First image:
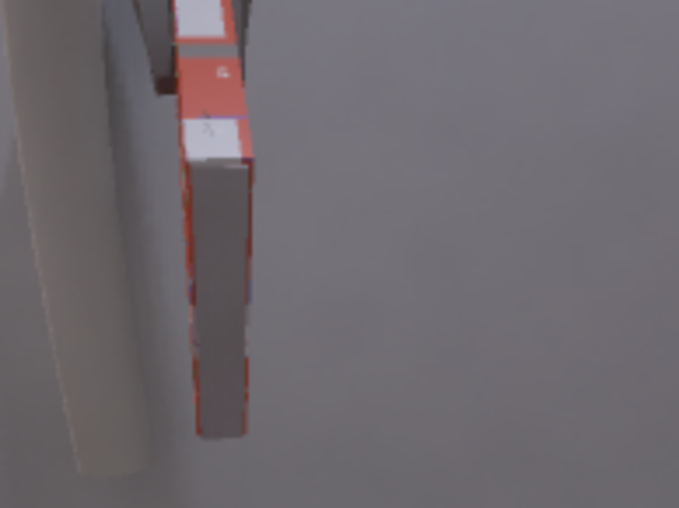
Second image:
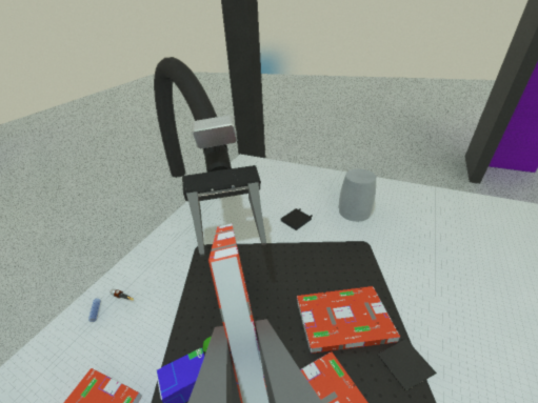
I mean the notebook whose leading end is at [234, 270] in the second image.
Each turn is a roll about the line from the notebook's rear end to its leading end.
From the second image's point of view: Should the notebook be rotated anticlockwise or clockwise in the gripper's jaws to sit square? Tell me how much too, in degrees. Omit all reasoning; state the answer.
clockwise, 6°

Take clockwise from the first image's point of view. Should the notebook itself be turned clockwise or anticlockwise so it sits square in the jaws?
anticlockwise

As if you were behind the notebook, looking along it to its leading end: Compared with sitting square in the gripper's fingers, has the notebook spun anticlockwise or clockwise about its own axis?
anticlockwise

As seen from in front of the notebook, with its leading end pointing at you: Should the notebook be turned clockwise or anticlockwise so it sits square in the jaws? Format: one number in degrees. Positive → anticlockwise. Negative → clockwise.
+6

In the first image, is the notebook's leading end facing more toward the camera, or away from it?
toward
